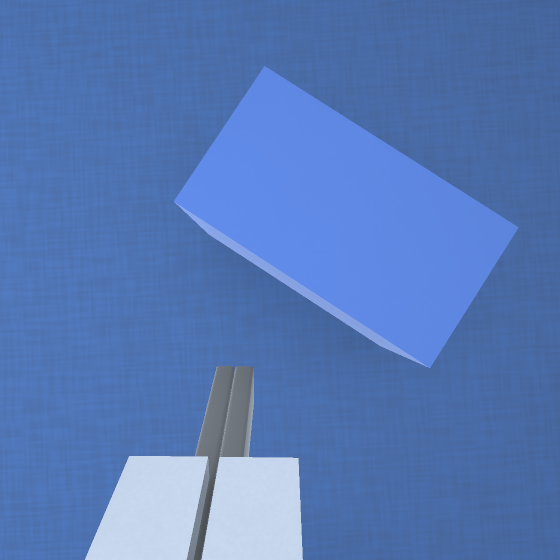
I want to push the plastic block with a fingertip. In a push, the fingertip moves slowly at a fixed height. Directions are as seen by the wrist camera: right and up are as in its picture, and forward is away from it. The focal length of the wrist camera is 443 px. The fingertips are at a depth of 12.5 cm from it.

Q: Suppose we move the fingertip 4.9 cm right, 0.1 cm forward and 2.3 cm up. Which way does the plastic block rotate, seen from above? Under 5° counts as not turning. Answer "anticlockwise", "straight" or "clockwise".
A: anticlockwise

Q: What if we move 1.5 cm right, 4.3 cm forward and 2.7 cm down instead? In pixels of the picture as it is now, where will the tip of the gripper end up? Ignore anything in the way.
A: (286, 428)

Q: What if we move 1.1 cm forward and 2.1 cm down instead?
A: (239, 443)

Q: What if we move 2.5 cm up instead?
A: (235, 296)

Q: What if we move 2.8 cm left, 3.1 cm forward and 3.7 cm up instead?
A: (164, 258)

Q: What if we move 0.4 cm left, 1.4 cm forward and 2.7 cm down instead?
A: (226, 458)
